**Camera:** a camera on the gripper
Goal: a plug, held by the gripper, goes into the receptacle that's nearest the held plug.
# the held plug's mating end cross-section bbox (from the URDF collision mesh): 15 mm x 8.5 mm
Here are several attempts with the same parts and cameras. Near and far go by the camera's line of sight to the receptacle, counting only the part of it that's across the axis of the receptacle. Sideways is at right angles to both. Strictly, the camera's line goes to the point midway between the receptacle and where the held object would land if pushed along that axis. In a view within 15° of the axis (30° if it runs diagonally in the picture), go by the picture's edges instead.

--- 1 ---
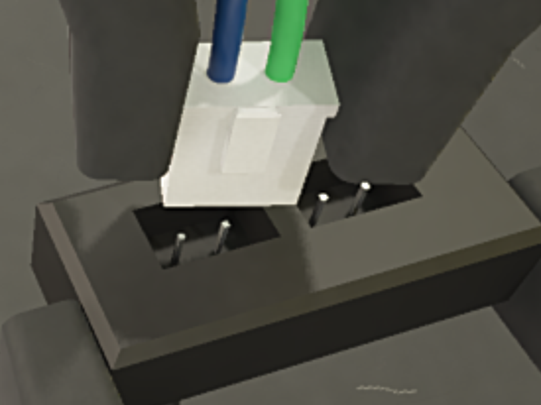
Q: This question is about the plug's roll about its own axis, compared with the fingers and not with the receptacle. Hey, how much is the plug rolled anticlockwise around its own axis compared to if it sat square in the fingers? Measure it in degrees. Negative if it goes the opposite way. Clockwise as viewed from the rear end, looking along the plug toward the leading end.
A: 0.0
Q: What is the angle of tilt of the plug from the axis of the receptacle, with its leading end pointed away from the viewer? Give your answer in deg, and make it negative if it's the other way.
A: 2.5
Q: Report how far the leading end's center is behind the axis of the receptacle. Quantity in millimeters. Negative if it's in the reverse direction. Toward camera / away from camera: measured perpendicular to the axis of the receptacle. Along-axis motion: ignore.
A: 2
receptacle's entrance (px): (205, 223)

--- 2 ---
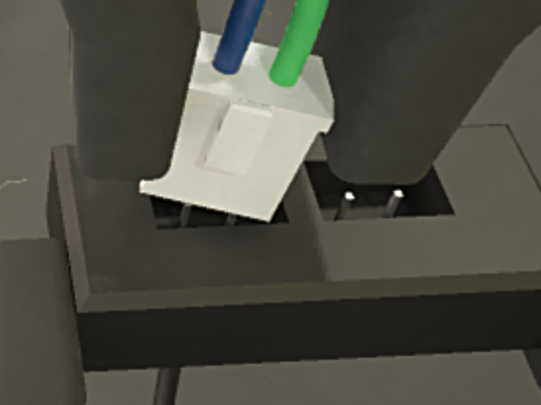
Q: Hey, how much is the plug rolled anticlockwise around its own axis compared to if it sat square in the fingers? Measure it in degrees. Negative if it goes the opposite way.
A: -11.0
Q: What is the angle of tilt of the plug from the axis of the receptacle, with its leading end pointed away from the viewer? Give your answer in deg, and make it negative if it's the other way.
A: -2.5
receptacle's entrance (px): (214, 195)

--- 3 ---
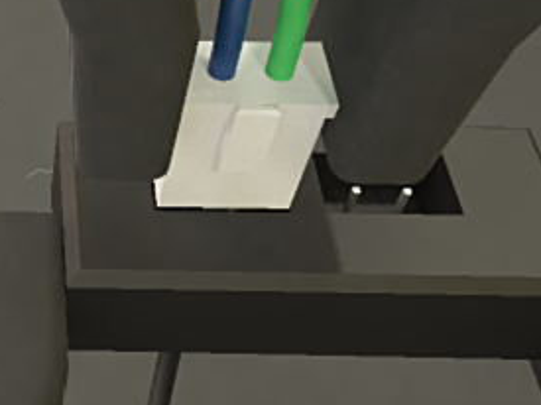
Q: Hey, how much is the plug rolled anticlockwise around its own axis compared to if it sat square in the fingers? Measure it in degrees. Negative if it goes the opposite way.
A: 0.0
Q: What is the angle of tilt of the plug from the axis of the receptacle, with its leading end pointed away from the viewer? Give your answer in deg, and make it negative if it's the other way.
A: 0.0
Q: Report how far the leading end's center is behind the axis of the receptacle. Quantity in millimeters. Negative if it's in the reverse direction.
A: 0
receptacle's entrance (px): (217, 180)

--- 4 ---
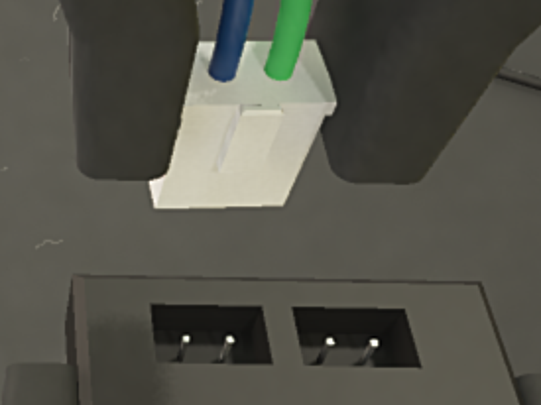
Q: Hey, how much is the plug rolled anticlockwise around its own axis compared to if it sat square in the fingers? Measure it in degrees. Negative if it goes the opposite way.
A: 4.7
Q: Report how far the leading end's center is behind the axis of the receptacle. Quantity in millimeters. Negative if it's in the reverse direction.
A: 2
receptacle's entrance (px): (210, 333)

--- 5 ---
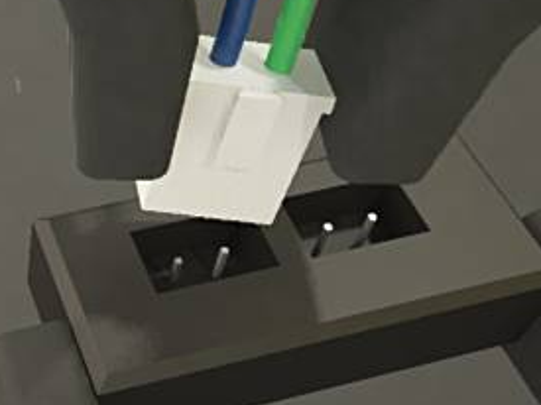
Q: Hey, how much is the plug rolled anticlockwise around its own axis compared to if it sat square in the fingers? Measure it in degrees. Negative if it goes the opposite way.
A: 0.9
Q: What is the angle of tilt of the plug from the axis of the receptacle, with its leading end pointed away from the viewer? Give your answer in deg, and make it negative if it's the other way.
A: -14.1
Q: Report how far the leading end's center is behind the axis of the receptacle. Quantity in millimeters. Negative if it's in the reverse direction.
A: 2
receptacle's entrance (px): (203, 248)

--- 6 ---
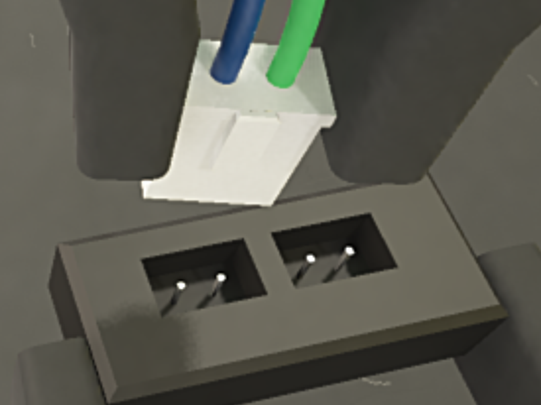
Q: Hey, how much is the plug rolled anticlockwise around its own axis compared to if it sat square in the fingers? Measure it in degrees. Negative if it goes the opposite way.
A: 0.0
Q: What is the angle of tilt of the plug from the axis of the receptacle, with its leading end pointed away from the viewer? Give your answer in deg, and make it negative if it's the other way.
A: -3.3
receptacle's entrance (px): (203, 276)

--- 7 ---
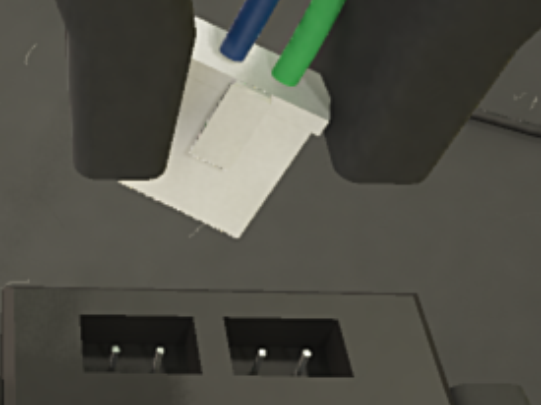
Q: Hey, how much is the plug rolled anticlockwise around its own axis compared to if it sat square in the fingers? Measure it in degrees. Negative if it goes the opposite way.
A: -17.8
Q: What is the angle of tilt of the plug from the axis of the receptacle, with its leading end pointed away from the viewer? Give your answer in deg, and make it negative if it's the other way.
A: -12.4
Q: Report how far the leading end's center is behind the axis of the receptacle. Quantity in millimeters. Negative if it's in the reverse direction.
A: 3
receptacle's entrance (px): (139, 343)

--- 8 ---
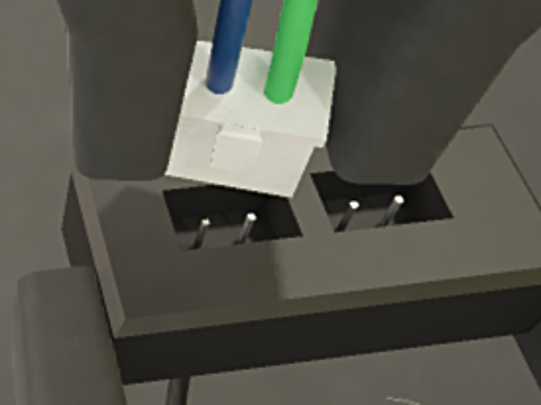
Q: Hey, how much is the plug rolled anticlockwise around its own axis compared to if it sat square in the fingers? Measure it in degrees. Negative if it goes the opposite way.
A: -13.3
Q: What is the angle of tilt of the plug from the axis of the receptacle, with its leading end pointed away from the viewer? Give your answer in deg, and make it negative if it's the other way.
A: 16.3
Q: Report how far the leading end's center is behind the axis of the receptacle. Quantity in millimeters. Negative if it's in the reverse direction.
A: 1
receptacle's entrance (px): (231, 213)
